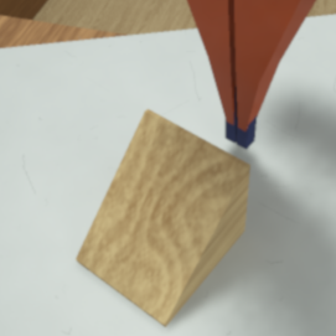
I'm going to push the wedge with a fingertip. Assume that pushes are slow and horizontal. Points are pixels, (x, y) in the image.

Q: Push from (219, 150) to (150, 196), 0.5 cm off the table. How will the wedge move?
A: It slides, and turns counterclockwise by about 20° (seen from above).
